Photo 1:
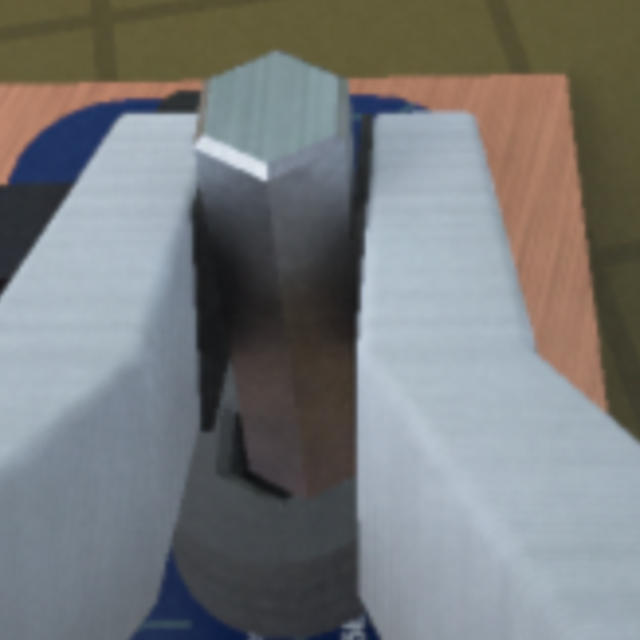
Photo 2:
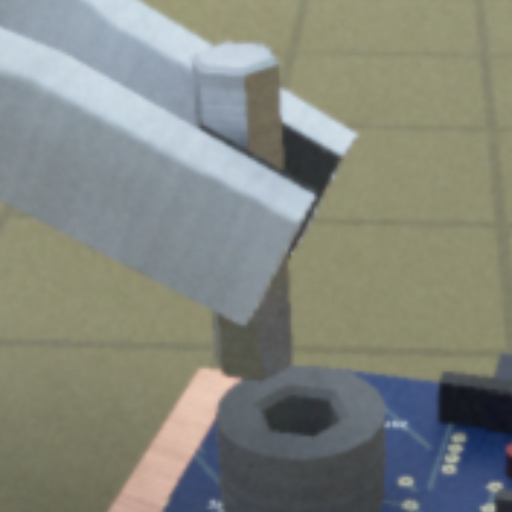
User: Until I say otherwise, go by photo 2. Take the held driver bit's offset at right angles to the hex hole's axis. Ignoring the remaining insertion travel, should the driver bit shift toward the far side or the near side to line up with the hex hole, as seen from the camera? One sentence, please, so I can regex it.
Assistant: It should shift toward the far side.
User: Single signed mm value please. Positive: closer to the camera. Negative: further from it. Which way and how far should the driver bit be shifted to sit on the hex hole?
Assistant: -0.9
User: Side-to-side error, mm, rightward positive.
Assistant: -5.4 mm
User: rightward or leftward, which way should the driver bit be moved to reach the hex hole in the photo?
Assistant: rightward
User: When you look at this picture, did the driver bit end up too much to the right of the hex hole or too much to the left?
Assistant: left
